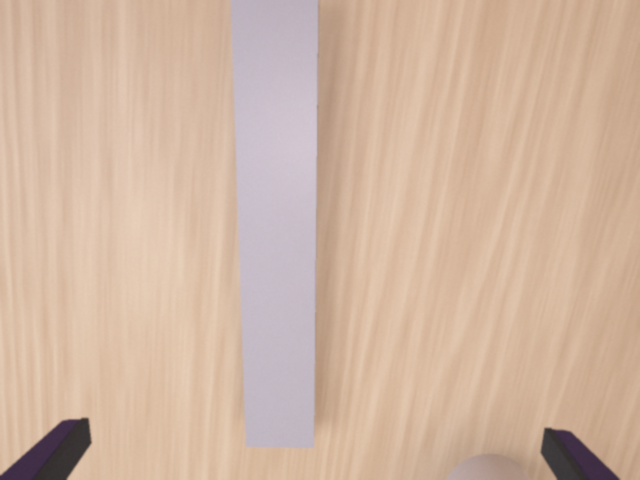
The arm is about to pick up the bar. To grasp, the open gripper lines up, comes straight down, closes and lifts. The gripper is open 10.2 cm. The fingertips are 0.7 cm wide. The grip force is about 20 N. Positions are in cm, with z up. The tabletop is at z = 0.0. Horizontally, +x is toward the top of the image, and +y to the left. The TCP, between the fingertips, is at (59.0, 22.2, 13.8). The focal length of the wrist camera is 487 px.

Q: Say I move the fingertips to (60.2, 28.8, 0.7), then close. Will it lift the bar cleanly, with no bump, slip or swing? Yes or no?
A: No
